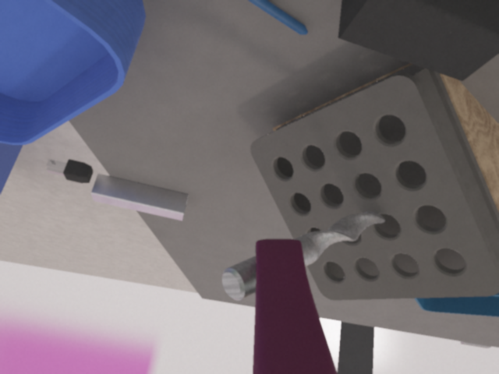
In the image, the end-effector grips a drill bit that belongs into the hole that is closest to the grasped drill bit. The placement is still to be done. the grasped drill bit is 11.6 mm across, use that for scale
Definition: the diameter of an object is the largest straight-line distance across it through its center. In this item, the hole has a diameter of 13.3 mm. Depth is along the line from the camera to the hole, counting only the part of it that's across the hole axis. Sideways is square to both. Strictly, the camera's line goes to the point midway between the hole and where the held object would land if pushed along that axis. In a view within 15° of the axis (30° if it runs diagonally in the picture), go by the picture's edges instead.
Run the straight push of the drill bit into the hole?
No. Tilt the drill bit's back end 12.1 degrees right and 5.4 degrees away from the camera, pivoting on its leading end. Move the drill bit 7.0 mm right and 0.8 mm away from the camera. Then push it straight in.
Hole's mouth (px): (385, 226)
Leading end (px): (374, 217)
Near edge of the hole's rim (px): (393, 218)
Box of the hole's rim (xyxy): [372, 214, 399, 239]
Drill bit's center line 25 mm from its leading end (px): (344, 231)
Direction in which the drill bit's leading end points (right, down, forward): [0.73, -0.20, 0.65]
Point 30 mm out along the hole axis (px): (357, 259)
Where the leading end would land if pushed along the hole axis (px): (374, 216)
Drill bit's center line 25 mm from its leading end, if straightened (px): (350, 243)
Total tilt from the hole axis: 13.2 degrees
